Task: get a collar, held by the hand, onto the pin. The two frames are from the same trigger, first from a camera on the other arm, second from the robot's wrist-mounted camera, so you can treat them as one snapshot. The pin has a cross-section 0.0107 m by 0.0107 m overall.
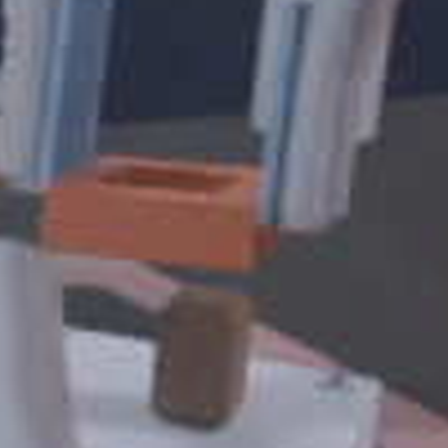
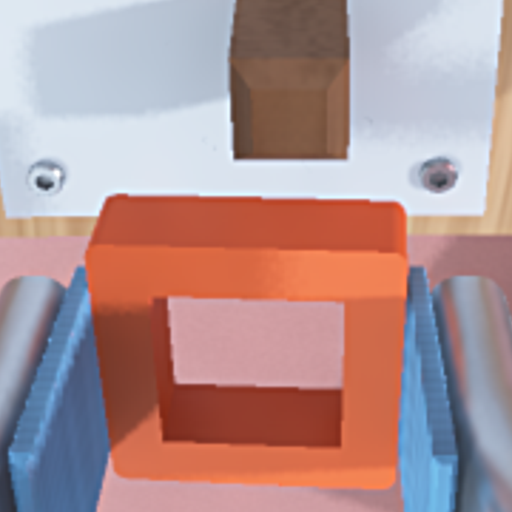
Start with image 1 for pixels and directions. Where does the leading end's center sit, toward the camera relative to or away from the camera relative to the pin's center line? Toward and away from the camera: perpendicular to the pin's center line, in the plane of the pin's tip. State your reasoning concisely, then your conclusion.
Image 1: leading end at (166, 241), pin at (207, 293)
Image 2: leading end at (256, 318), pin at (289, 122)
Let g be the gap along the axis, d the offset away from image 1's camera, and s the offset to the right in image 1
s ≈ -5.9 mm
In image 1 it looks 6.0 mm out along the axis: 0.96 g + 0.29 d = 6.0
In image 2 it looks 17.4 mm out along the axis: 0.51 g - 0.83 d - 0.22 s = 17.4
Solving: g = 10.2 mm, d = -13.1 mm
Answer: toward
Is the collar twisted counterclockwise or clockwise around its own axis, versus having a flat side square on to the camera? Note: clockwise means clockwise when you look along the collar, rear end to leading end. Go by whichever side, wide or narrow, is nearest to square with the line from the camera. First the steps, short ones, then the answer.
Across its leading end, its midline runs from (70, 232) to (266, 251)
Square to the camera, that would run from (66, 236) to (268, 247)
So it's rolled about 14° clockwise
Answer: clockwise
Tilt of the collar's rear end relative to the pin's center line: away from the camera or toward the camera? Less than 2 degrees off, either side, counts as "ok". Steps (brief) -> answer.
If it were straight, the collar would be seen about 74° from end-on
It's seen about 78° from end-on
Its rear end leans 78 - 74 = 4° away from the camera, so its leading end points toward the camera
Answer: away
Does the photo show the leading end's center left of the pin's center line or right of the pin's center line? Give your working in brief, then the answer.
Leading end at (166, 241), pin at (207, 293)
Gap along the axis ≈ 10.2 mm
Pushed straight on, it lands at (159, 318)
Its miss has a component of 45.3 px left
Scale that way ≈ 7.69 px/mm
Offset = 45.3 / 7.69 = 5.9 mm
Answer: left
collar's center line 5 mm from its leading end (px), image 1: (168, 203)
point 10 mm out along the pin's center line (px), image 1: (214, 221)
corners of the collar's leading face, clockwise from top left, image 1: (39, 251), (98, 215), (286, 233), (245, 272)
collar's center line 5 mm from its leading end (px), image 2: (251, 353)
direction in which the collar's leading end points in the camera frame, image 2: [0.05, -0.58, 0.82]
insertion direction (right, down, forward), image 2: [0.00, -0.62, 0.78]
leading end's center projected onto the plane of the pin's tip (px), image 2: (260, 249)
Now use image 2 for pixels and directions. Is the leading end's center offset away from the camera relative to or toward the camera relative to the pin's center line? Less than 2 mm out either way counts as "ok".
away
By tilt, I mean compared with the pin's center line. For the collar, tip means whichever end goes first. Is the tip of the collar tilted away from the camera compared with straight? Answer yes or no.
yes
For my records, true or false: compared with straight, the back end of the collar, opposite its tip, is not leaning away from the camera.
True
